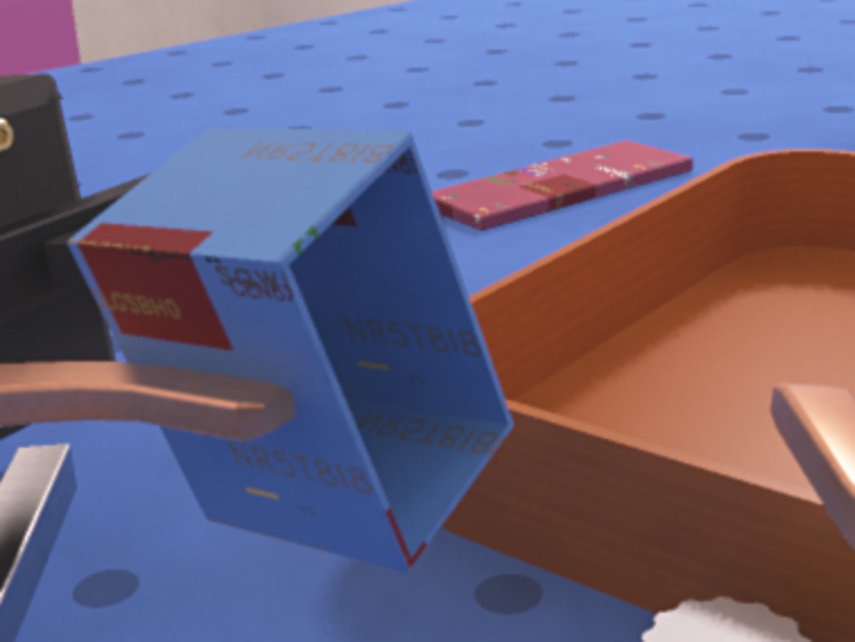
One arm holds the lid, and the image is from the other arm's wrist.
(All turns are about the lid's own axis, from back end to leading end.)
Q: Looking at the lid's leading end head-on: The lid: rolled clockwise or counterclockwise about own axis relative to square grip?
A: counterclockwise

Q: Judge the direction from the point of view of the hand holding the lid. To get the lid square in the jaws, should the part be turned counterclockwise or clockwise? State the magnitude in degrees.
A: counterclockwise, 17°

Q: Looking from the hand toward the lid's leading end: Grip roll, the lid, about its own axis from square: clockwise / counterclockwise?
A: clockwise

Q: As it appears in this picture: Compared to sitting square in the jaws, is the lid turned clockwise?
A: no
